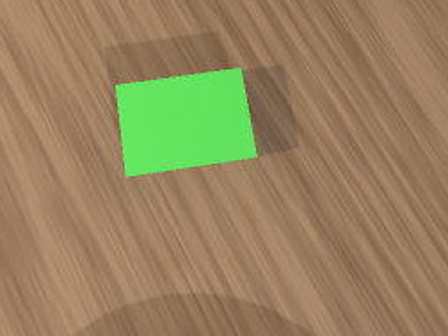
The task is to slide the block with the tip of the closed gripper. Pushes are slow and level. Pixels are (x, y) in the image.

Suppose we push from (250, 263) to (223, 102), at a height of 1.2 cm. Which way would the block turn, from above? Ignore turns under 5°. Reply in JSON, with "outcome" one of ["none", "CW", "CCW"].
{"outcome": "CCW"}
